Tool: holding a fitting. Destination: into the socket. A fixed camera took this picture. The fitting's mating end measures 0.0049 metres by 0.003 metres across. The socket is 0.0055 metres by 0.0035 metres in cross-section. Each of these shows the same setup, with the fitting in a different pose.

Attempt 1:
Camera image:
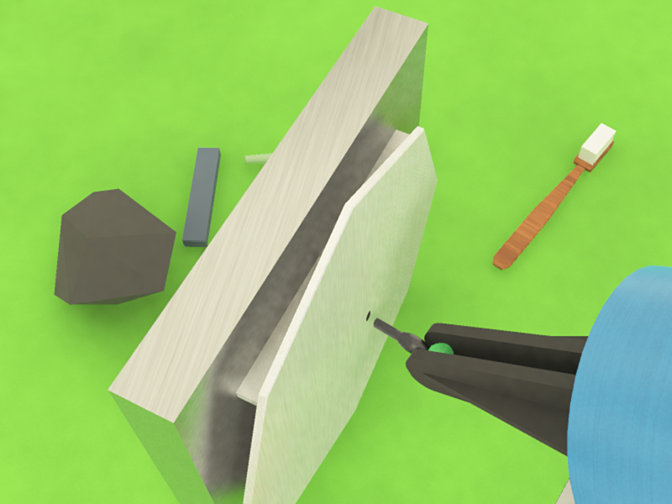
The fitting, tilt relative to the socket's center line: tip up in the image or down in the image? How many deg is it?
6.6° up

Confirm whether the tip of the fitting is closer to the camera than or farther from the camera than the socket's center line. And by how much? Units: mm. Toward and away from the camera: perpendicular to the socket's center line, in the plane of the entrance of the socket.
0.6 mm closer
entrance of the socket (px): (368,315)
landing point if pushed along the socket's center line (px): (366,318)

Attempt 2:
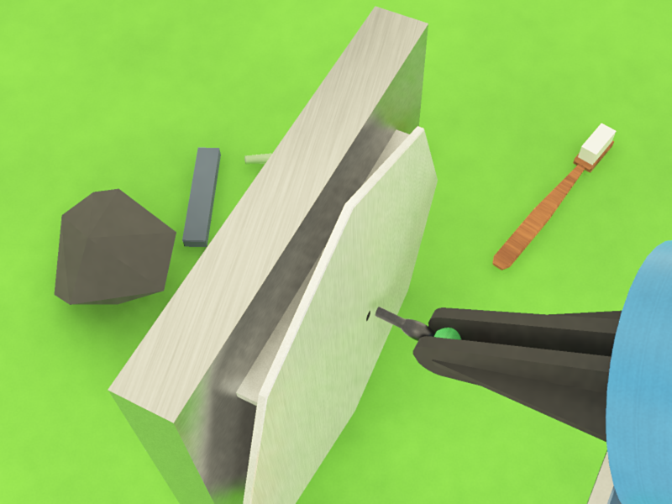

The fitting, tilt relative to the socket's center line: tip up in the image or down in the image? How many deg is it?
2.4° up

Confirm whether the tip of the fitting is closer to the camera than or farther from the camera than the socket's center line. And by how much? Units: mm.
7.4 mm closer
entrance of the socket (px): (368,315)
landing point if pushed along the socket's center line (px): (367,307)

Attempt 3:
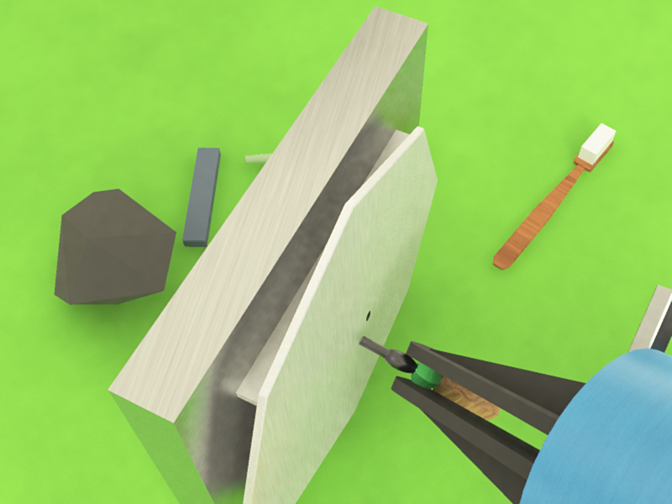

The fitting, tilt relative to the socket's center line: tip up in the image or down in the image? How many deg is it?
4.5° up

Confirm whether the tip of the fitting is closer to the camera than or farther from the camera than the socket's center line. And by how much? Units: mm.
5.7 mm closer
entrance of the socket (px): (368,315)
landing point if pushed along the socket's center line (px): (355,337)

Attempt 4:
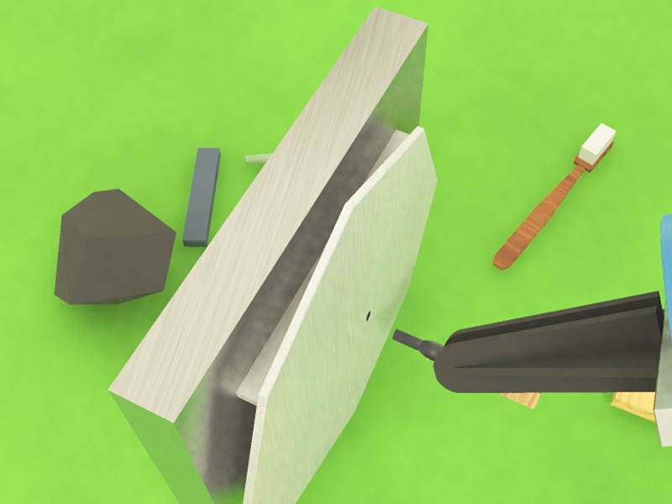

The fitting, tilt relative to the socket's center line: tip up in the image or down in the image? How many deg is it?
0.0°

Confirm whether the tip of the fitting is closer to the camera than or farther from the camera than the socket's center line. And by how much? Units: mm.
5.4 mm farther
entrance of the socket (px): (368,315)
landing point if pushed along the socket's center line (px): (368,322)

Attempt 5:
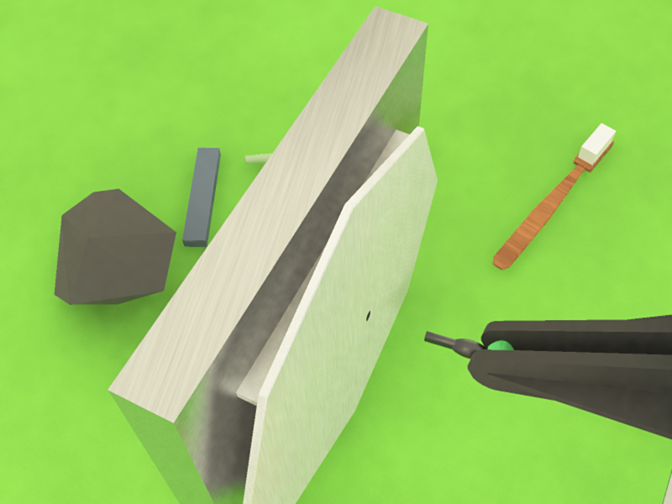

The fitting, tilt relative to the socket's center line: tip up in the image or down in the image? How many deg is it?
6.8° down

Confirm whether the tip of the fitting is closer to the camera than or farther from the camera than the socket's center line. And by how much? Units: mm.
0.5 mm closer
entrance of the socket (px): (368,315)
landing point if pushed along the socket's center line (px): (369,312)
